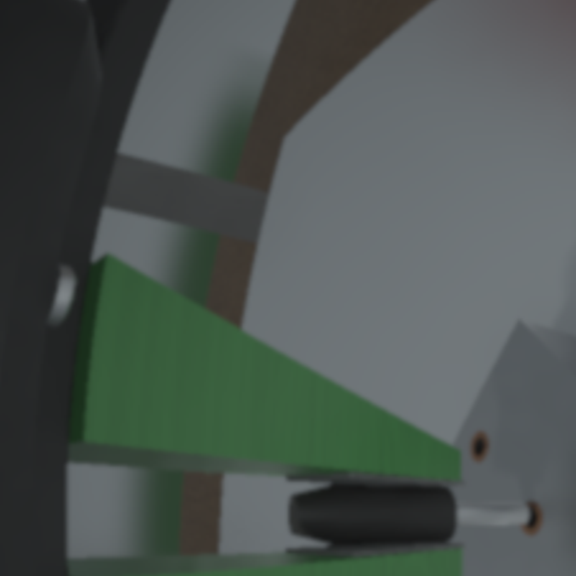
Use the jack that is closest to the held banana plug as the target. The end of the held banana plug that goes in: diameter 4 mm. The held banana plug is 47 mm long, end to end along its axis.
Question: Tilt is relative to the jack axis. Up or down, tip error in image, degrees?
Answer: Up 2°

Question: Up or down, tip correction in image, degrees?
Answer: Down 2°

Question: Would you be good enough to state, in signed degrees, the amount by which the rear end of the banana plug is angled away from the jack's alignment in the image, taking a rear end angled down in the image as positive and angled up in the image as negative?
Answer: +2°

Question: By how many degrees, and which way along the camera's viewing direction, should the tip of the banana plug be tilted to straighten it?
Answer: 7° away from the camera

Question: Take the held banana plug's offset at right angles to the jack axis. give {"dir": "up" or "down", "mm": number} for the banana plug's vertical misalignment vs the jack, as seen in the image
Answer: {"dir": "up", "mm": 1}

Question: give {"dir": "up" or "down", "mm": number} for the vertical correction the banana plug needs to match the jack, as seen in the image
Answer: {"dir": "down", "mm": 1}
